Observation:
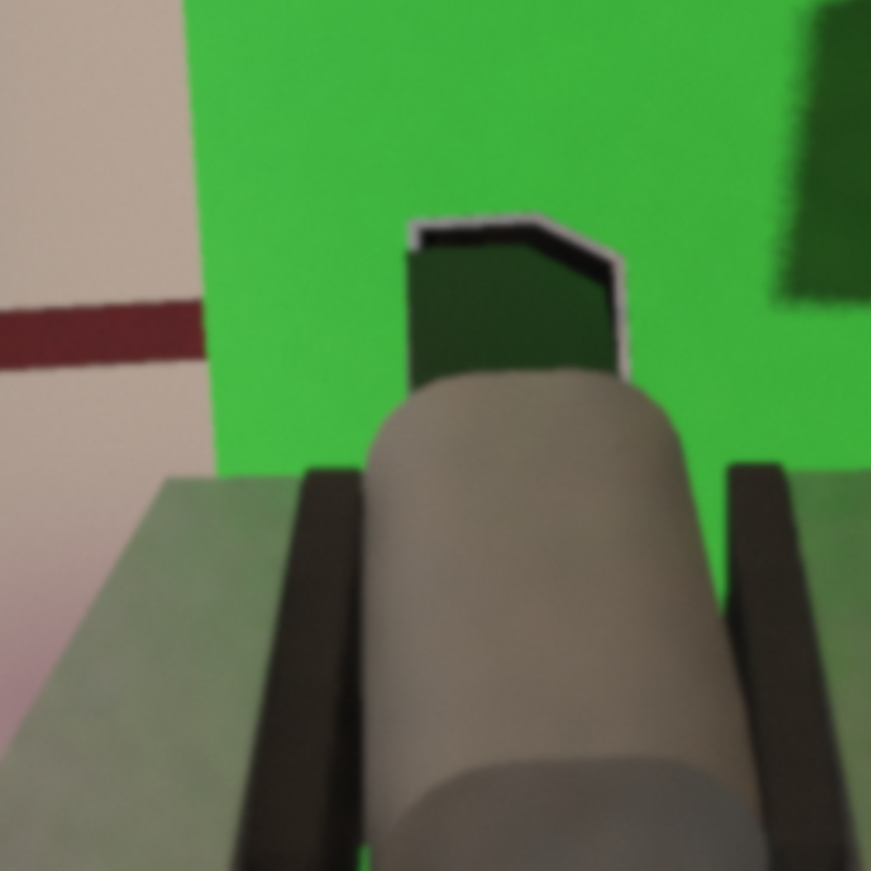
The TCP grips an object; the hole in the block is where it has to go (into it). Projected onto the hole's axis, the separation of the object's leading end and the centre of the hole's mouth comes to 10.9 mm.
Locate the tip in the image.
(504, 392)
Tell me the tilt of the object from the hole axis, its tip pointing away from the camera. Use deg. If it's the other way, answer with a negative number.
-4
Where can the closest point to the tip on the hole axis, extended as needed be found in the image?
(521, 468)
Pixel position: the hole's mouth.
(523, 368)
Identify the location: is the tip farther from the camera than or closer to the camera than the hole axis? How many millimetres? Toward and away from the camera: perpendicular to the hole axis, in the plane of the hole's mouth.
3.3 mm closer
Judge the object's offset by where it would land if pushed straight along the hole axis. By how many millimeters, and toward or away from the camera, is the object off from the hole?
3.3 mm toward the camera.
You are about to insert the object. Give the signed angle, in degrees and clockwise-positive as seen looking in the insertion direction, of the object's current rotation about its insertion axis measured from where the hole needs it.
+3°
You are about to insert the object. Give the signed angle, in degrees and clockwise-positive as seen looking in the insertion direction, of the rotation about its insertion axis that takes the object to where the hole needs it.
-3°
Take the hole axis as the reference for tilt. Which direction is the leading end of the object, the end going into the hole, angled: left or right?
left
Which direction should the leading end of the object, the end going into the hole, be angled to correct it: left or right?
right
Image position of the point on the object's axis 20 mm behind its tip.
(534, 654)
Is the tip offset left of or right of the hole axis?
left
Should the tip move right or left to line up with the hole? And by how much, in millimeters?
0.8 mm right
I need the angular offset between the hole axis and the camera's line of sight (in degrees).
21
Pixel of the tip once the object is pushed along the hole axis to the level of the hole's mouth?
(507, 297)
